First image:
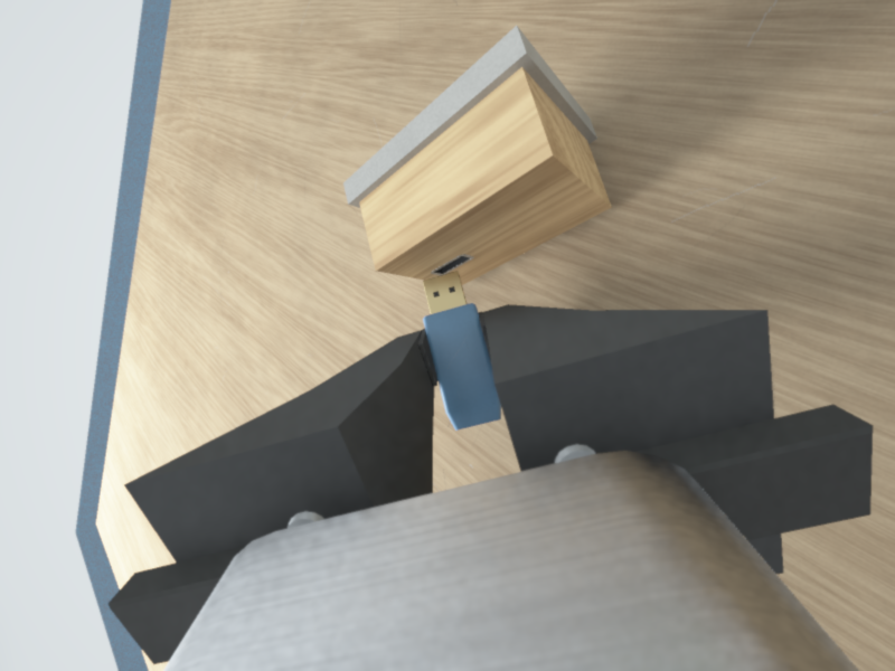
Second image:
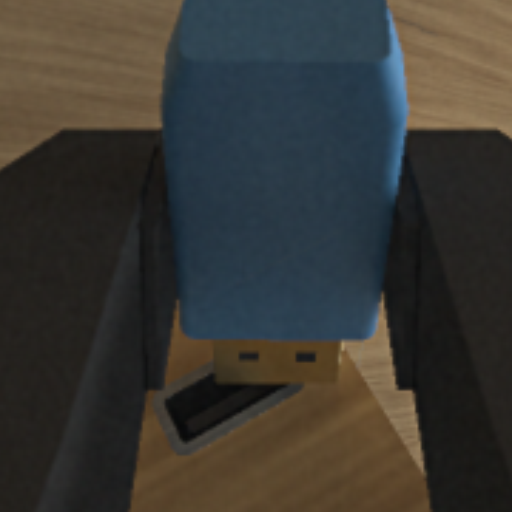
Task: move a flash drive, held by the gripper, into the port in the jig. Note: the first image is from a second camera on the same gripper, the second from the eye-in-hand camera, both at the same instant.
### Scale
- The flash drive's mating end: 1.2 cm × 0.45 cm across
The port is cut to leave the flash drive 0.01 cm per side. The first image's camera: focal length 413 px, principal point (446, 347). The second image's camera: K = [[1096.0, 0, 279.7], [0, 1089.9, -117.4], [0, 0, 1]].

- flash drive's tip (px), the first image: (441, 277)
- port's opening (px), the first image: (451, 265)
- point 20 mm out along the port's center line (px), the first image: (467, 322)
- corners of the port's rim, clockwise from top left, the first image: (433, 272), (462, 255), (470, 258), (442, 274)
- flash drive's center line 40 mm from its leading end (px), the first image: (471, 395)
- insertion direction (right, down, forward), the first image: [-0.25, -0.95, 0.19]
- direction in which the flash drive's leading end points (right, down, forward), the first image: [-0.24, -0.96, 0.15]
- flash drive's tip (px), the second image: (276, 361)
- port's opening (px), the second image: (229, 390)
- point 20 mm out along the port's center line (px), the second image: (221, 293)
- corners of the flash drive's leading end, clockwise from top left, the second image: (216, 339), (337, 340), (338, 385), (214, 384)
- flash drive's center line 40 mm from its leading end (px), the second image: (283, 106)
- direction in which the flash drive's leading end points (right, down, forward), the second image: [-0.01, 0.76, 0.65]
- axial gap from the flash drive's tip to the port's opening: 2 mm
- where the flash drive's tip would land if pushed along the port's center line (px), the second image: (276, 371)
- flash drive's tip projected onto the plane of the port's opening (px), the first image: (439, 271)
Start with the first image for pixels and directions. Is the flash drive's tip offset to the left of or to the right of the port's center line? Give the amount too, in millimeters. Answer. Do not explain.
left, 4 mm
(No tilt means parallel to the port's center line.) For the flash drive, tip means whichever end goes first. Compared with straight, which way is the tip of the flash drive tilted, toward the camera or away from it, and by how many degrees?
Toward the camera, 2°
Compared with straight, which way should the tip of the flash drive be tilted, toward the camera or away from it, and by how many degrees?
Away from the camera, 2°
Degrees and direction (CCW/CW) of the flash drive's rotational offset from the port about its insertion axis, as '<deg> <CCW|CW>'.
30 CW
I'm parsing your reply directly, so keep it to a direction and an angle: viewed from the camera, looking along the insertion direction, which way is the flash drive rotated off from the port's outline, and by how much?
clockwise 30°
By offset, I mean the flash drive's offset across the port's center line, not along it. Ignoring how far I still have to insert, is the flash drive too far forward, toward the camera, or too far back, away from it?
It's too far back.
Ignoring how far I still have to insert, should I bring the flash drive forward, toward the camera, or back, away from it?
I should bring it forward.
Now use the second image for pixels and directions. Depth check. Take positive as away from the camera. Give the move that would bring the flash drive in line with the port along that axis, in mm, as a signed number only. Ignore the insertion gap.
-2
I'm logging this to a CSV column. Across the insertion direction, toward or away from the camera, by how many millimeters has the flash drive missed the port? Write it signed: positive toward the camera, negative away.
-2
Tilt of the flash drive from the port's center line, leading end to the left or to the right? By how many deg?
left, 1 degree
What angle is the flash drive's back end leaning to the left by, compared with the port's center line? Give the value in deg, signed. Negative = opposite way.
-1
